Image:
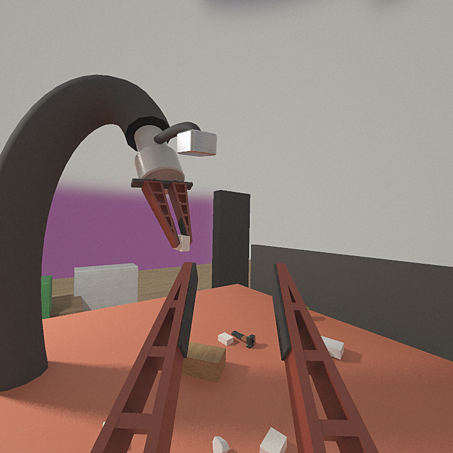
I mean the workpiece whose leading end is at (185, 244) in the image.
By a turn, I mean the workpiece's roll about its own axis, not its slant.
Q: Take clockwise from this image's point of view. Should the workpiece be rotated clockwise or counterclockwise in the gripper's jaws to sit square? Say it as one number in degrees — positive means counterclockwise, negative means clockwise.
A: 5
